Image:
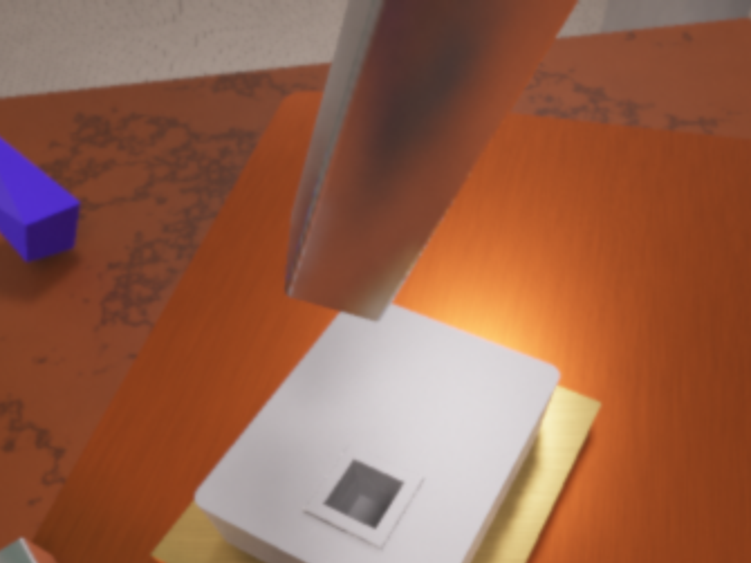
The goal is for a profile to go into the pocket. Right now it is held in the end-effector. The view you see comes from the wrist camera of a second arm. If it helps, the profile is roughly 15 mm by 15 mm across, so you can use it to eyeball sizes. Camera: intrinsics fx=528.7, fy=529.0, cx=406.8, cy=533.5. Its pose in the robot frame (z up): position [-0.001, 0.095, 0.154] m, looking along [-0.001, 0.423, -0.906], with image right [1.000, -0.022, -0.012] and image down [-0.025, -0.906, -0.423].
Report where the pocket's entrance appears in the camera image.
(364, 493)
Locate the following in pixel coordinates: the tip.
(337, 266)
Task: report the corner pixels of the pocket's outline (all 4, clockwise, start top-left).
(353, 458), (405, 482), (375, 530), (322, 504)
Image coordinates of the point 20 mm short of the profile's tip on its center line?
(384, 155)
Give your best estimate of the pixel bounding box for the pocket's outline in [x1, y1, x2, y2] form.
[322, 458, 405, 530]
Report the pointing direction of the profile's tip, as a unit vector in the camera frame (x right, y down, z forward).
[-0.40, 0.20, 0.90]
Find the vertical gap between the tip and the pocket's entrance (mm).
65.1
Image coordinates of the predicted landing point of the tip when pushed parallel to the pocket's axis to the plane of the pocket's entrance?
(369, 484)
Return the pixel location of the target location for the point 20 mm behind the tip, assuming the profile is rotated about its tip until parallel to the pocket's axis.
(314, 116)
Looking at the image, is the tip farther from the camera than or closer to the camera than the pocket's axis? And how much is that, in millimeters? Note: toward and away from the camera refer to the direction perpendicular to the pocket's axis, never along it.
2.2 mm farther
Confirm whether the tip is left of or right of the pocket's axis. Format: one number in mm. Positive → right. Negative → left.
1.8
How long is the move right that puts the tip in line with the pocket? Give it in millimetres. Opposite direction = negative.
-1.8
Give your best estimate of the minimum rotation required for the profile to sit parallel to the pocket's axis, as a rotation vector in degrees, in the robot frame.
[-12, -24, 0]
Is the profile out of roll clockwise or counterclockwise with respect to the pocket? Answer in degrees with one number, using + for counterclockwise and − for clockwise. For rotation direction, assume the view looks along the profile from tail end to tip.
29.0
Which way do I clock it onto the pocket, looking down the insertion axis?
Clockwise
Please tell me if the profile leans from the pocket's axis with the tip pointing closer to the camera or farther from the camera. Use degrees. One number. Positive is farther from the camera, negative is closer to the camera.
16.2
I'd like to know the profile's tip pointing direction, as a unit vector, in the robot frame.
[-0.40, 0.20, -0.89]
